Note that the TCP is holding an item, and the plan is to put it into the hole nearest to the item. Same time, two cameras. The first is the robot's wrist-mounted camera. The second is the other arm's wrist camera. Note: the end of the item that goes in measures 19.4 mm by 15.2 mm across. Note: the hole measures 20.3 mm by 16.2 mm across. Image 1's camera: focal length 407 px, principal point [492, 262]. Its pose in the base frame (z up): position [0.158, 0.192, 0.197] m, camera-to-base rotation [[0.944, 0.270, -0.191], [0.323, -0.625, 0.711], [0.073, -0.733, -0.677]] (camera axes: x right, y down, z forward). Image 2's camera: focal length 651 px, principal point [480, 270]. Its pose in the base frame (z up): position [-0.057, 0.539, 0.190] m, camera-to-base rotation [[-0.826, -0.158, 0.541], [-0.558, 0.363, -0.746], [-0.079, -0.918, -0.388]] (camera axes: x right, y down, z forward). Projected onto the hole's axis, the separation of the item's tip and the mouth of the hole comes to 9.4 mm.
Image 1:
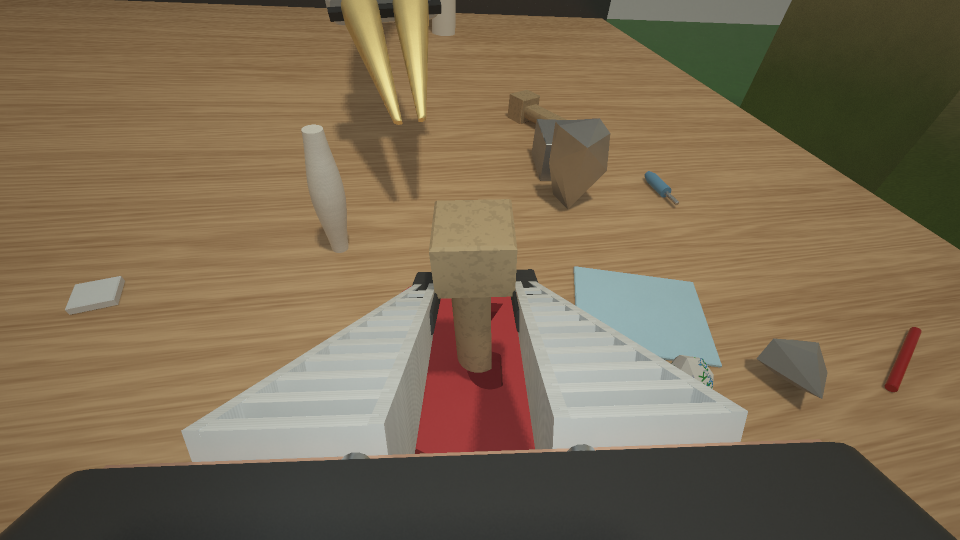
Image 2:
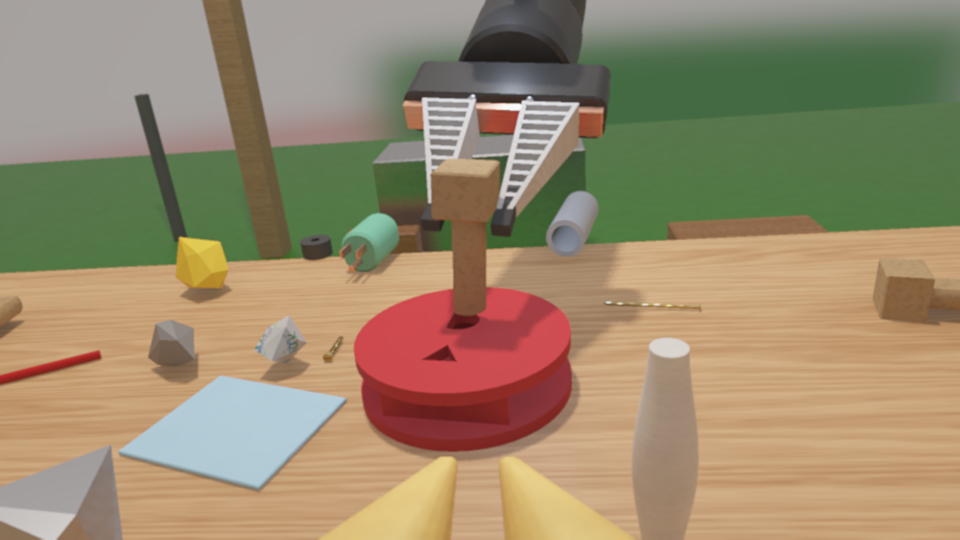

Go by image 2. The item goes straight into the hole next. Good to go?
No. Swing the item's top 4° to the left, pivoting on its lower end. Shift the item 4.5 mm to the left and 3.6 mm further from the camera. Then slide it straight in.
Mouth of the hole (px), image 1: [489, 369]
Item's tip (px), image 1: [478, 353]
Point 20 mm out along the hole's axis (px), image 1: [492, 344]
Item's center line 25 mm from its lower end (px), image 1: [477, 318]
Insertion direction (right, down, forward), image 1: [-0.07, 0.73, 0.68]
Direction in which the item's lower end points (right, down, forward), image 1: [0.00, 0.73, 0.68]
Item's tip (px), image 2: [468, 306]
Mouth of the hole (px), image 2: [460, 320]
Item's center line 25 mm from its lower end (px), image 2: [467, 262]
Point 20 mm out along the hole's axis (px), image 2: [457, 286]
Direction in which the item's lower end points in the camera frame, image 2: [0.01, 0.91, 0.41]
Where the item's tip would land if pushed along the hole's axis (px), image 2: [469, 322]
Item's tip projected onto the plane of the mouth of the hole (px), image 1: [477, 365]
